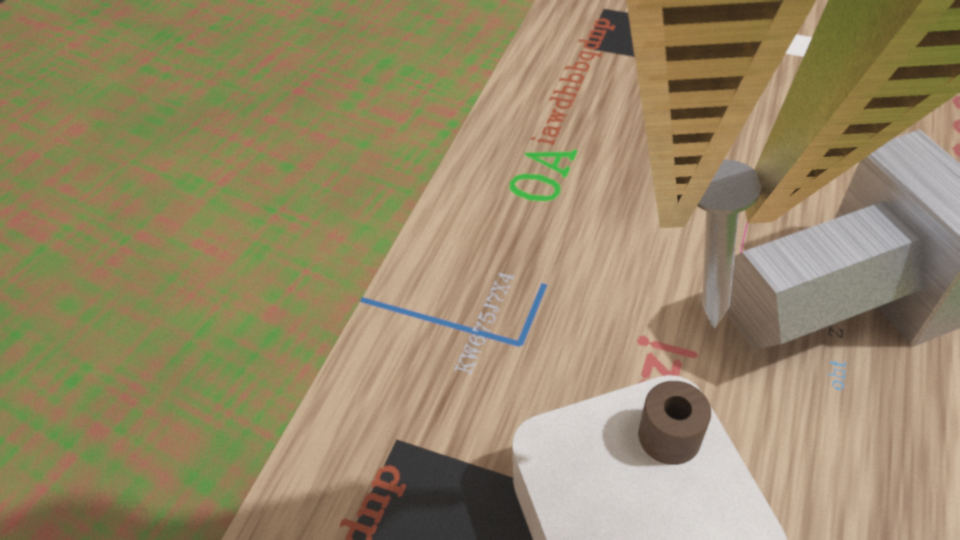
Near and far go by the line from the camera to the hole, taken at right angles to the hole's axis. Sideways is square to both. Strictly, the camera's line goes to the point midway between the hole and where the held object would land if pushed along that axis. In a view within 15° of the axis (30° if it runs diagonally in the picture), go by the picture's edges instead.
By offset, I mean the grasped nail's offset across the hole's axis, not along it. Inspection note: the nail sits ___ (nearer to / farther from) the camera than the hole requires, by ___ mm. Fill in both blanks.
Nearer to, 4.5 mm

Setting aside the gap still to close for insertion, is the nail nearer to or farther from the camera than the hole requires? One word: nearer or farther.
nearer

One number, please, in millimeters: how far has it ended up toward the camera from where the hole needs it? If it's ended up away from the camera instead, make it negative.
+4.5 mm

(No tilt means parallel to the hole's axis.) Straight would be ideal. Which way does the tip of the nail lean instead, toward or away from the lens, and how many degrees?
Away from the lens, 3.2°

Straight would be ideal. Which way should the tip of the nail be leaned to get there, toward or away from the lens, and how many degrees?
Toward the lens, 3.2°

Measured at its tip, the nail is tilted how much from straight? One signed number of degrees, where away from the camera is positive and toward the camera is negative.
+3.2°

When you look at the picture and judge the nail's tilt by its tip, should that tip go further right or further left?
The tip should go further left.

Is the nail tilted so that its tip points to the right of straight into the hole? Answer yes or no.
yes

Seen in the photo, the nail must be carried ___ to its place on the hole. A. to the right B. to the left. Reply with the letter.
B

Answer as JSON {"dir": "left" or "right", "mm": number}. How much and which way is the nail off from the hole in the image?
{"dir": "right", "mm": 2.5}

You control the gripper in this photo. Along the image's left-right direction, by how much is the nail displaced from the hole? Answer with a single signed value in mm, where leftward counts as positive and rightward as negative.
-2.5 mm
